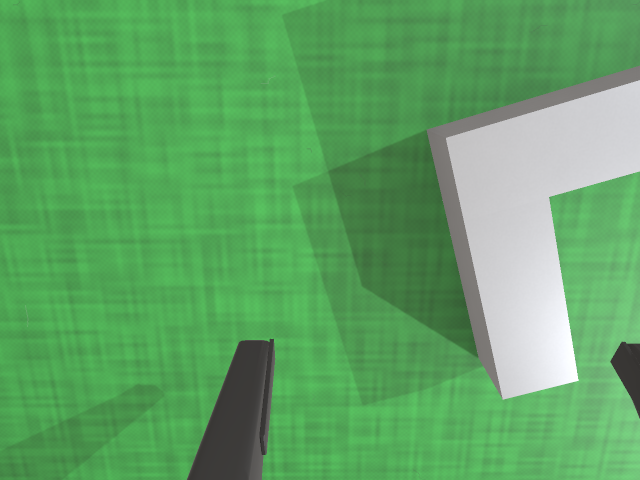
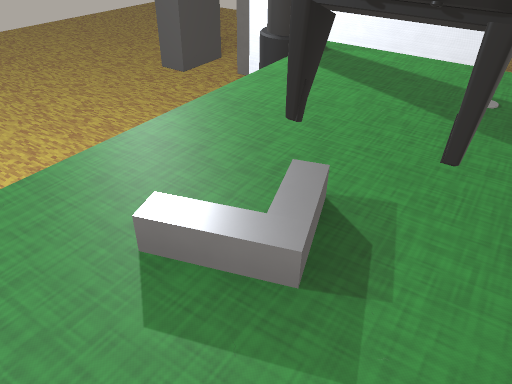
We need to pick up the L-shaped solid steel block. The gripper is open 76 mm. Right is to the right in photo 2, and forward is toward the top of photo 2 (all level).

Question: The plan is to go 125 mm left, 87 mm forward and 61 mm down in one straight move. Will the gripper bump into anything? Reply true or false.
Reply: false
